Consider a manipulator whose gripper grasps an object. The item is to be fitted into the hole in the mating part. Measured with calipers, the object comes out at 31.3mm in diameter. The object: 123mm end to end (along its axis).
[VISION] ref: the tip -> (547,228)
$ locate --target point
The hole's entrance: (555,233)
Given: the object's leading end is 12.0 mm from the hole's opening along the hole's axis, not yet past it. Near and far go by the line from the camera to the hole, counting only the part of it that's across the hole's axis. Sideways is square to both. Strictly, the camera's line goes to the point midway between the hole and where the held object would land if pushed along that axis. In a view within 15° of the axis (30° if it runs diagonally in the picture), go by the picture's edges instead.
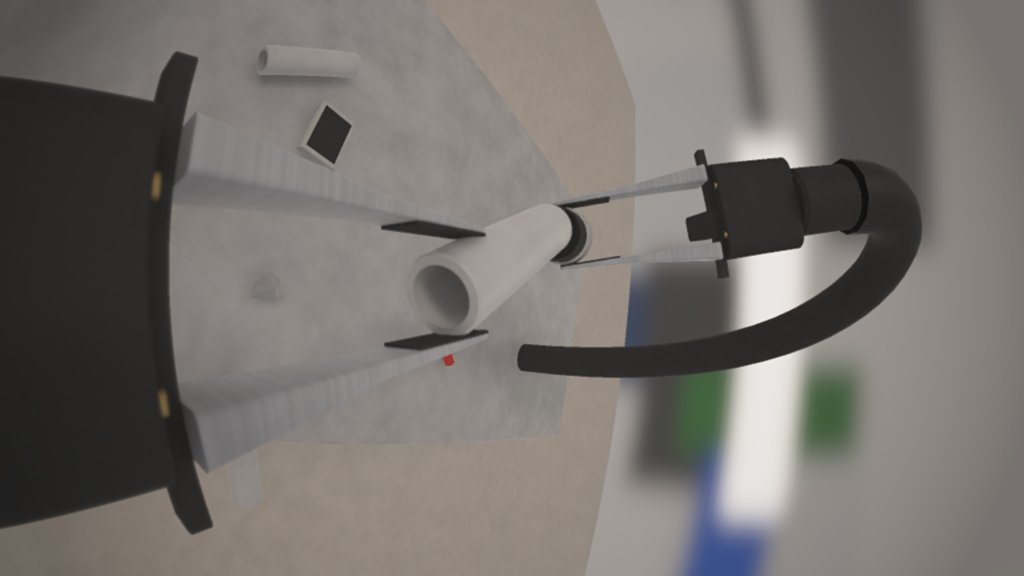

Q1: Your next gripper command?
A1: Swing the object's rear end 16° toward the top of the picture and 8° further from the camera, pivoting on its tip. Move the object 1.3 mm toward the bottom of the picture and 1.7 mm nearer to the camera. Then slide it straight in.
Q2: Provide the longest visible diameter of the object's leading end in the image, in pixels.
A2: 50
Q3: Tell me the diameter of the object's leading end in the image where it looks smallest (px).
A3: 47
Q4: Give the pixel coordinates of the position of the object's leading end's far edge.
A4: (524,222)
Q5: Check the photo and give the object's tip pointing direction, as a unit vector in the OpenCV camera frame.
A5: [0.38, -0.32, 0.87]
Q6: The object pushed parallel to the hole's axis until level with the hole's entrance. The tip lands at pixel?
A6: (553,230)
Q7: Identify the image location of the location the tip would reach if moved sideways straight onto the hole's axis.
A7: (549,231)
